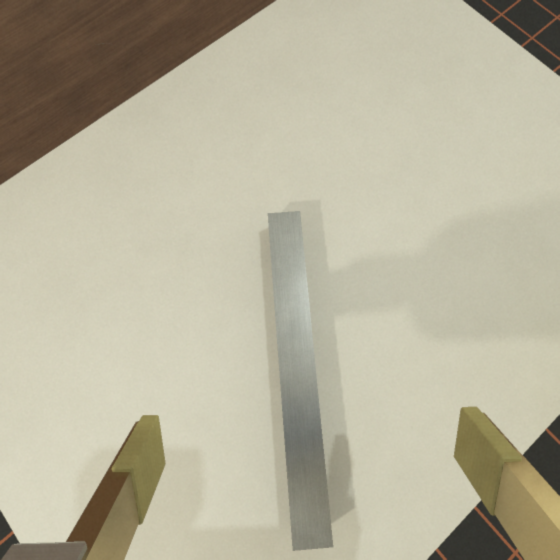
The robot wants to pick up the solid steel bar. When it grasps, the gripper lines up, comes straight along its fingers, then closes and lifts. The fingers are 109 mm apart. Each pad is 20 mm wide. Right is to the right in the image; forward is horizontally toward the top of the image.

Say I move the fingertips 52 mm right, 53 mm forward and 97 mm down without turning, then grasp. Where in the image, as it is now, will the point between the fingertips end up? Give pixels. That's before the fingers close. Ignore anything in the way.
(372, 323)

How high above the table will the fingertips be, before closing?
11 mm

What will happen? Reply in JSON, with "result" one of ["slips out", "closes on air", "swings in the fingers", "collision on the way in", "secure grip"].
{"result": "collision on the way in"}

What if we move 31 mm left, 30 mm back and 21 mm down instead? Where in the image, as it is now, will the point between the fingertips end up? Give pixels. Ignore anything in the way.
(232, 503)

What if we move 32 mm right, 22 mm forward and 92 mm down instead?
(347, 370)

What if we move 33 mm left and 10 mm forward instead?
(222, 407)

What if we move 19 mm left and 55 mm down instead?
(265, 414)

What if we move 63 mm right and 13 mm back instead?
(485, 473)

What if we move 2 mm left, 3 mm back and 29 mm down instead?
(300, 429)

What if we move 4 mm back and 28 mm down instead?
(304, 433)
